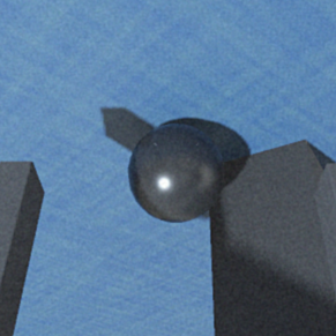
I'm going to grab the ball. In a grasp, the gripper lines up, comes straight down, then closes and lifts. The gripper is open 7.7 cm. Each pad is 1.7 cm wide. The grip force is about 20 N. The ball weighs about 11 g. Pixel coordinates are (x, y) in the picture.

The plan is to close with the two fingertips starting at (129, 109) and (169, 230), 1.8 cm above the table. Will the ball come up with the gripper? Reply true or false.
true
